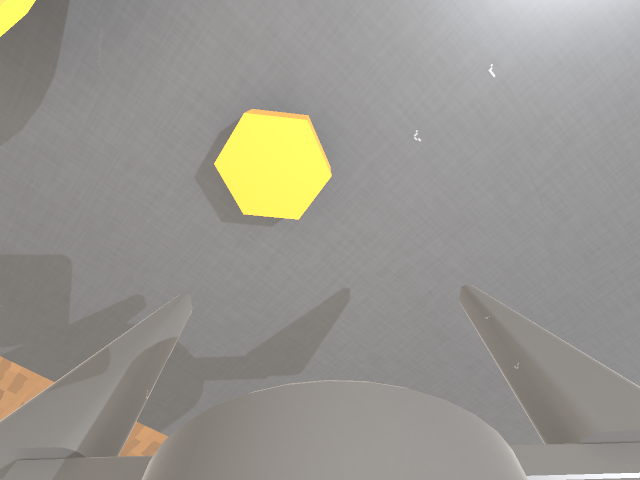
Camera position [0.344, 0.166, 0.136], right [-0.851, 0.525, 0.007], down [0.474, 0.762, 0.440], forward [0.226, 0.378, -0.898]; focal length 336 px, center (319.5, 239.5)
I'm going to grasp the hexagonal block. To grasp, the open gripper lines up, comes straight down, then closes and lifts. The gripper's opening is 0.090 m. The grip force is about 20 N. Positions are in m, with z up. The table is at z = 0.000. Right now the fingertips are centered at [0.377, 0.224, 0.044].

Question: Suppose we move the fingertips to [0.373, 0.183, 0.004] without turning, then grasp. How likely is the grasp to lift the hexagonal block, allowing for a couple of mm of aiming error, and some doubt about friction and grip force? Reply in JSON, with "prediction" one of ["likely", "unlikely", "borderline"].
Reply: {"prediction": "likely"}

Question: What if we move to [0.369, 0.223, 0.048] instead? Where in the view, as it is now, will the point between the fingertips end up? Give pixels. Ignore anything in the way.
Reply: [346, 291]

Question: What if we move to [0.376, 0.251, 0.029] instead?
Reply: [360, 322]

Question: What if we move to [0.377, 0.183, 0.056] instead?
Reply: [244, 215]
